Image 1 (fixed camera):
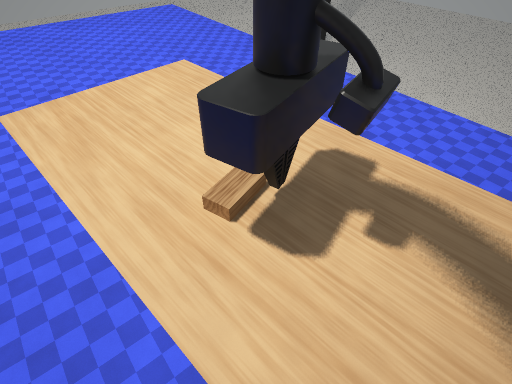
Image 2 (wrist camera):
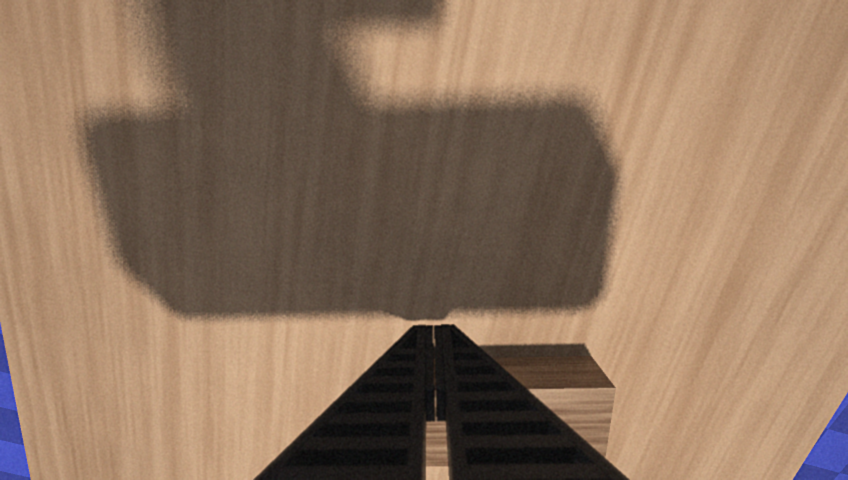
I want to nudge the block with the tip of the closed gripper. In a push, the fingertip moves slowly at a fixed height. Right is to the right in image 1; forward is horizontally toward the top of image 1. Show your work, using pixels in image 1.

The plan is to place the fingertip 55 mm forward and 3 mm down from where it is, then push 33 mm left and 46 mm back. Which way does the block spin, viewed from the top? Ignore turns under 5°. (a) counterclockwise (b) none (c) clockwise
Center of mass: [236, 189]
Path: [274, 155] to [245, 180]
The line of the push goes through the center of mass.
That leaves almost no lever to turn it.
Answer: b
